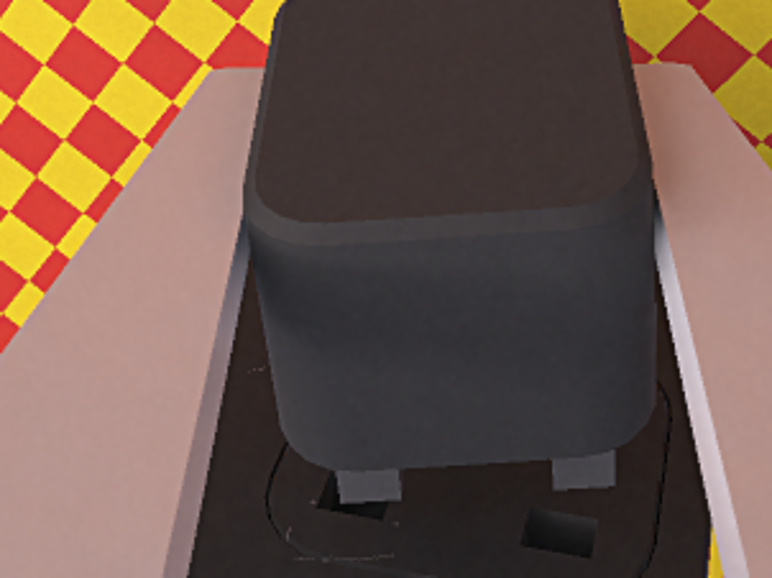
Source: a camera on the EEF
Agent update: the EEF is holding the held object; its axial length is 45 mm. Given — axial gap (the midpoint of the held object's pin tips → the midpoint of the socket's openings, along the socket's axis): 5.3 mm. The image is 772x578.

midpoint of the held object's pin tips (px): (475, 408)
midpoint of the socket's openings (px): (475, 446)
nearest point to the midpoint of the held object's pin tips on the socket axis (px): (475, 408)
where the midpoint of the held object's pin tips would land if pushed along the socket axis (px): (475, 446)
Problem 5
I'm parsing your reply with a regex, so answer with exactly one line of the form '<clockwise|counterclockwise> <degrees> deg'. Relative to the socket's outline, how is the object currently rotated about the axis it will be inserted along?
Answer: counterclockwise 13.7 deg
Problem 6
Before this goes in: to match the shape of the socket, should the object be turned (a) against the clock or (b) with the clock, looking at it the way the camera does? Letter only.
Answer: b
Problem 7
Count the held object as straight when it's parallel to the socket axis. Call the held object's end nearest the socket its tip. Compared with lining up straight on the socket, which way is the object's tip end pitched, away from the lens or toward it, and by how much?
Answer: Away from the lens, 4.9°
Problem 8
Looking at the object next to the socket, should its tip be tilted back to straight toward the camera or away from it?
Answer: Its tip should be tilted back toward the camera.
